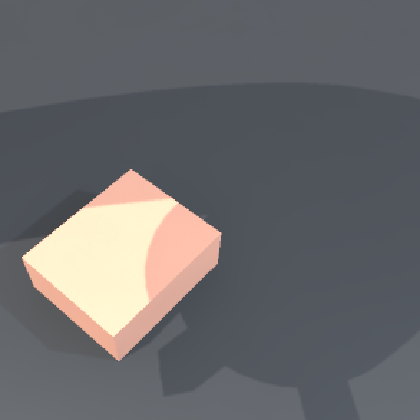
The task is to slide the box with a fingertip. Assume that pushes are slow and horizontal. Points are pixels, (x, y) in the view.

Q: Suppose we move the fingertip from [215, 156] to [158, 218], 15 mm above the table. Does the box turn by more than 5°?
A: No.
